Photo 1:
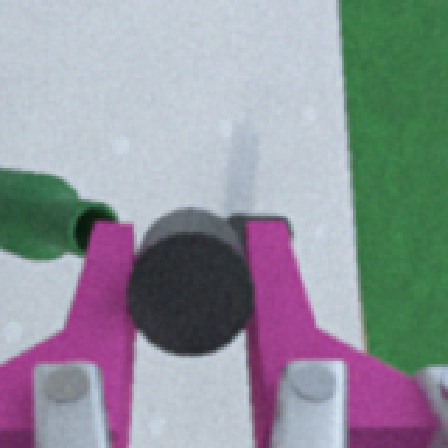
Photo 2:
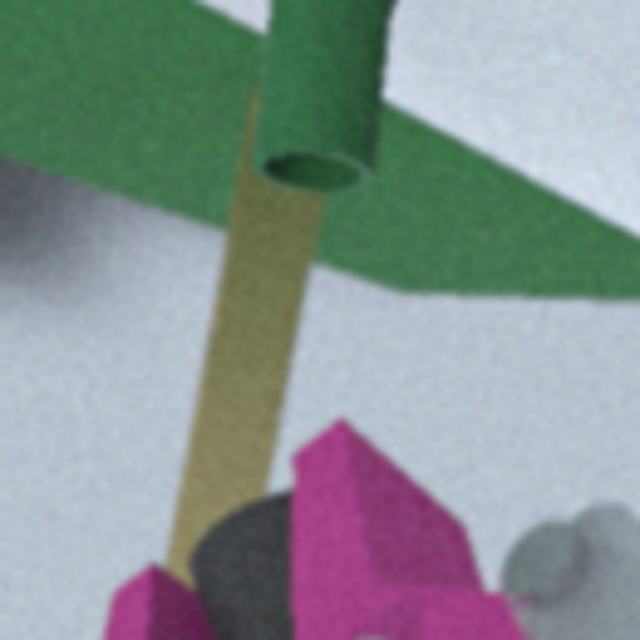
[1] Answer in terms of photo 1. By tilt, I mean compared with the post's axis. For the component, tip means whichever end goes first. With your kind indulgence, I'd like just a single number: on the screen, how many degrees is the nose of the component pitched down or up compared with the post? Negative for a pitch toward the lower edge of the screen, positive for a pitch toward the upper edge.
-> +10.7°
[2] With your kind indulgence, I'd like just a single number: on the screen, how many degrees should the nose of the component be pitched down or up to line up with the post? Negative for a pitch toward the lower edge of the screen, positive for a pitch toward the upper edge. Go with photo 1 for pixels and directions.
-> -10.7°
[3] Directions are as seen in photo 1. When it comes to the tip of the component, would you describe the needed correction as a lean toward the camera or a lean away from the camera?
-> Toward
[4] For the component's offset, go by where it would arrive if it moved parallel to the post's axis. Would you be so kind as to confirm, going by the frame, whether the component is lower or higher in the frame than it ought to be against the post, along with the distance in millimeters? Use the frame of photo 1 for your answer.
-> Lower, 0.7 mm
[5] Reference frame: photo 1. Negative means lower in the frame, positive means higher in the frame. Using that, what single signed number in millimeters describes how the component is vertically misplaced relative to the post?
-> -0.7 mm
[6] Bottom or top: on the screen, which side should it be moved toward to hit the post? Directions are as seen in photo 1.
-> top
